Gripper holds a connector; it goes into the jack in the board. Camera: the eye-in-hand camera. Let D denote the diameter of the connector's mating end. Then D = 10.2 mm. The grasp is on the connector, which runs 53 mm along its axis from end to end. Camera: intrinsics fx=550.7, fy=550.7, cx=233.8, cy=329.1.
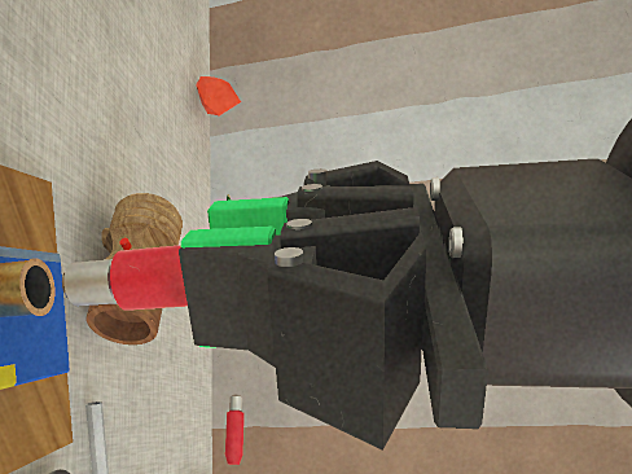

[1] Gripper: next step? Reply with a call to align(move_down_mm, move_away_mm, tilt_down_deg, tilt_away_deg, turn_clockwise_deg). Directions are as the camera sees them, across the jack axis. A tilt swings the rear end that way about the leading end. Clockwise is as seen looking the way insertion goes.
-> align(-0.1, -0.1, 0, 0, 0)

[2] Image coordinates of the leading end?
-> (70, 284)

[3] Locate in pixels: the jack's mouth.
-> (38, 287)

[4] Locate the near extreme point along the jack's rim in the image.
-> (24, 288)

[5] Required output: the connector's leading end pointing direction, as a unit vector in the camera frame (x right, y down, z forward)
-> [-0.97, 0.05, 0.26]

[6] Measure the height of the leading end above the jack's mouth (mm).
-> 9 mm

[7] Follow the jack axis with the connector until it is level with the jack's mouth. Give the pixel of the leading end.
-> (38, 287)
